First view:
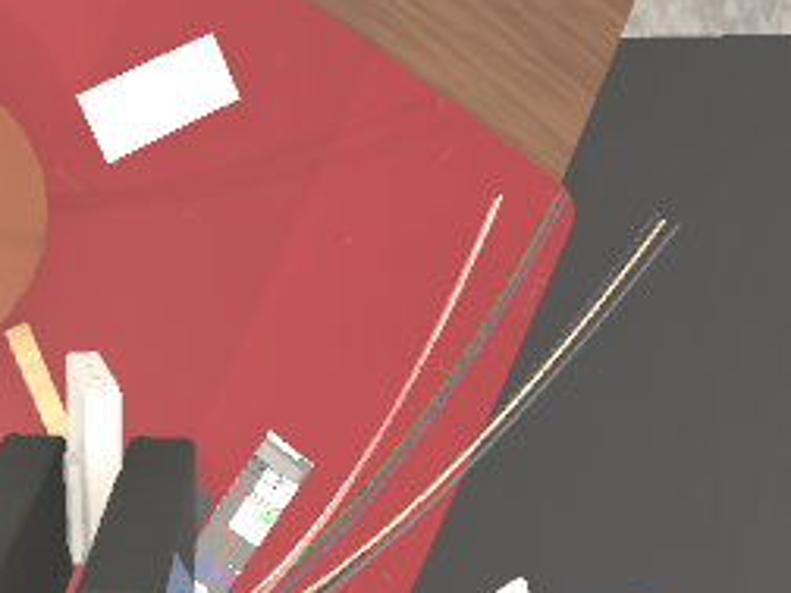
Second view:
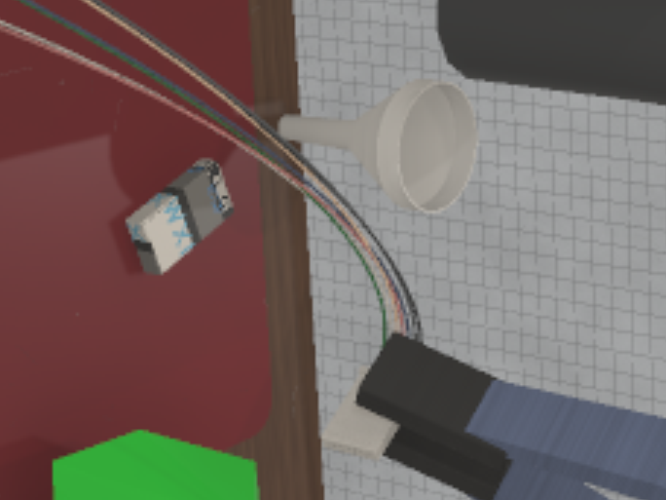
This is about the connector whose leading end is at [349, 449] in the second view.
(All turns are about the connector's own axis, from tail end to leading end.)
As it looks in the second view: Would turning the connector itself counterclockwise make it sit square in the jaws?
No
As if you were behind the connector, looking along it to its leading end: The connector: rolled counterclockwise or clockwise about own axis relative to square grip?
Clockwise
